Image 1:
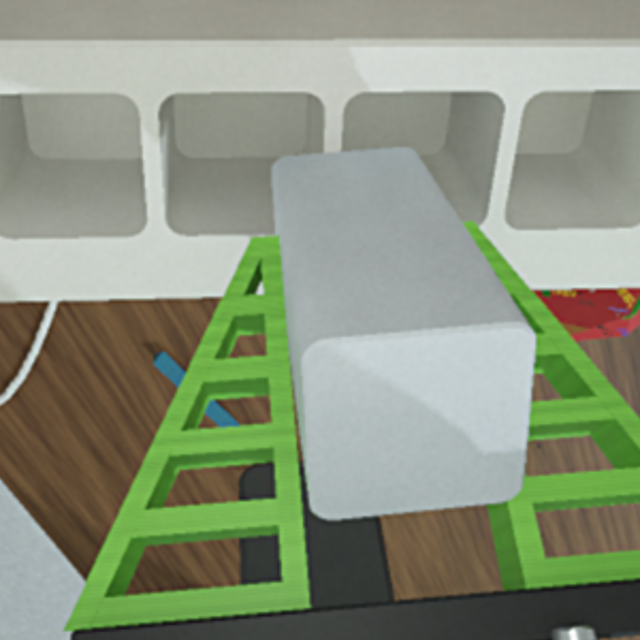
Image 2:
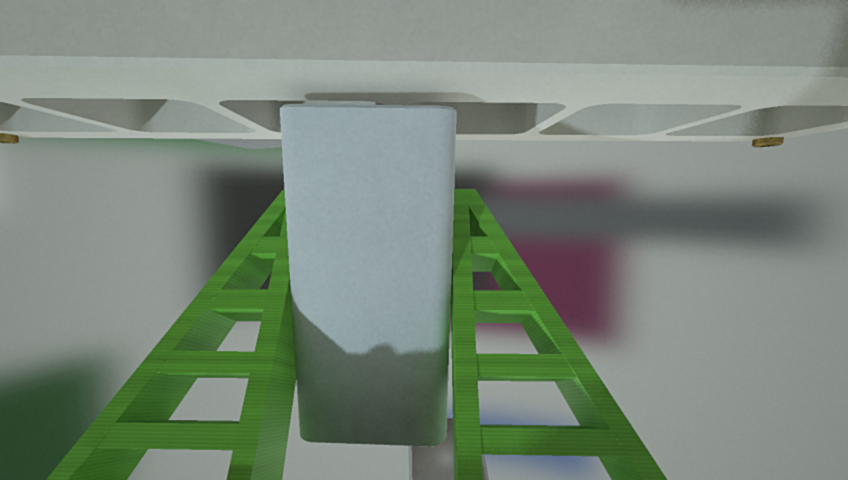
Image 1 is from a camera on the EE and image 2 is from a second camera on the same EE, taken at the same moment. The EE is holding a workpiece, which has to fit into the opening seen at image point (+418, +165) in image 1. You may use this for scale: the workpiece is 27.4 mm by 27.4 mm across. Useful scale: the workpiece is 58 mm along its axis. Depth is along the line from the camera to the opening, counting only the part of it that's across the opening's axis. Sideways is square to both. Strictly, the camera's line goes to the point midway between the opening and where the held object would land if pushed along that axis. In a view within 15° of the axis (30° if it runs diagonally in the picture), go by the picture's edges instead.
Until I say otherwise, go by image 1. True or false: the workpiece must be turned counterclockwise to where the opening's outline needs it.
False
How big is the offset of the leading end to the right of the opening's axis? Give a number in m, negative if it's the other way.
-0.016
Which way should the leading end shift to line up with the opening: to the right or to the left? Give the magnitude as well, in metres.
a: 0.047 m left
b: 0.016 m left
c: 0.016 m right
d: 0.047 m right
c
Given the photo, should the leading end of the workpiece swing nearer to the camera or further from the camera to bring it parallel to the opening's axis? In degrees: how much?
5° nearer
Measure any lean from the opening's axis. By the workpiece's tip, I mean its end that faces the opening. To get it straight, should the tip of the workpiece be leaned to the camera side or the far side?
Lean it 5° to the camera side.
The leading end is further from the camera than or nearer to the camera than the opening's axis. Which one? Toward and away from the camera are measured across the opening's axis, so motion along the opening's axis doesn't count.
Further
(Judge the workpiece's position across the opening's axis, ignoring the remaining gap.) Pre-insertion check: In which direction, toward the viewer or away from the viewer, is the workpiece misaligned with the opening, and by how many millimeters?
Away from the viewer, 5 mm
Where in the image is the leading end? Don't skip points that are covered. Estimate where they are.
[346, 217]
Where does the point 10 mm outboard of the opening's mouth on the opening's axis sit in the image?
[431, 191]
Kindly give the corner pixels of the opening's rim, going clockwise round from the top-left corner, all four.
[344, 91], [508, 90], [485, 231], [335, 233]
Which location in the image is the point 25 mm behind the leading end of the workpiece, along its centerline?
[370, 285]
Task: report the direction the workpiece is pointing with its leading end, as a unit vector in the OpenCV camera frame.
[-0.08, -0.38, 0.92]
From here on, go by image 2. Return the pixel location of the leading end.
[378, 117]
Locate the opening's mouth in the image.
[319, 120]
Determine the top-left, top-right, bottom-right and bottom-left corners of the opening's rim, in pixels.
[208, 99], [386, 101], [393, 134], [274, 133]
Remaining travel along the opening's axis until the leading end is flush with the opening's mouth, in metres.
0.002 m
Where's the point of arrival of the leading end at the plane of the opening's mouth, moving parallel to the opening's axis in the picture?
[378, 108]
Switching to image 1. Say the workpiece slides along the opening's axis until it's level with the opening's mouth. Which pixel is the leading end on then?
[345, 213]
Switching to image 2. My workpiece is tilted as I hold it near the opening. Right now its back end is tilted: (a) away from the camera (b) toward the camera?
a
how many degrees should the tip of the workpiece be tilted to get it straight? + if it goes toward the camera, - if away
-5°
